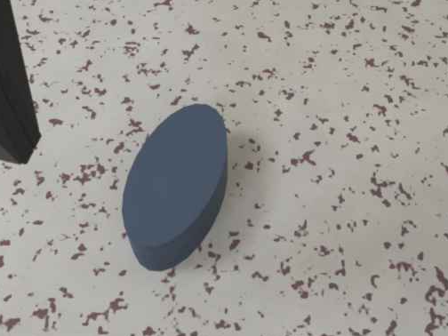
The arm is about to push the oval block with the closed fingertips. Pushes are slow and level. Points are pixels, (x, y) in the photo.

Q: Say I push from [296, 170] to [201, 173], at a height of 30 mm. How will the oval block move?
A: It slides along with almost no turn.

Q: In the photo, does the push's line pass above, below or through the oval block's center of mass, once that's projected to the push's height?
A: Through it

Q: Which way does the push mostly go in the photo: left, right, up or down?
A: left
